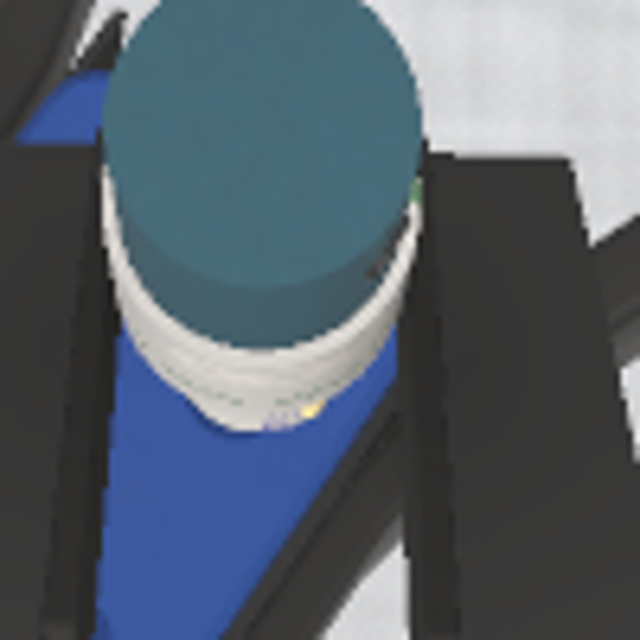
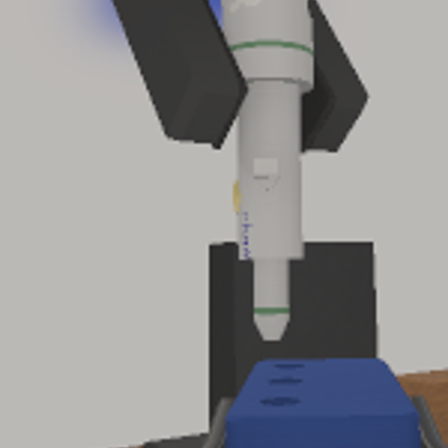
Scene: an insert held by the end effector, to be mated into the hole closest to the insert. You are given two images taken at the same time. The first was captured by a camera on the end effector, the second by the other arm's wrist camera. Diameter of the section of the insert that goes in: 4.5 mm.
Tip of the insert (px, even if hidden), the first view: (257, 369)
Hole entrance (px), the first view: (235, 387)
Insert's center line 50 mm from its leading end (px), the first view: (261, 190)
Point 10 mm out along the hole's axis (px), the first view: (235, 360)
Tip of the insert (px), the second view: (271, 339)
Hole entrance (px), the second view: (280, 401)
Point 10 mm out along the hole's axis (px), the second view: (278, 319)
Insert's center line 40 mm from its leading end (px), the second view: (267, 31)
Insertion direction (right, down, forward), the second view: [0.02, 0.99, -0.14]
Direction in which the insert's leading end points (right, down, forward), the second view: [0.02, 0.99, -0.14]
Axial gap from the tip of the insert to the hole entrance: 7.6 mm
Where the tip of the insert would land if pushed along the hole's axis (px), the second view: (272, 402)
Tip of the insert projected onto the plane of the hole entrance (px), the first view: (256, 389)
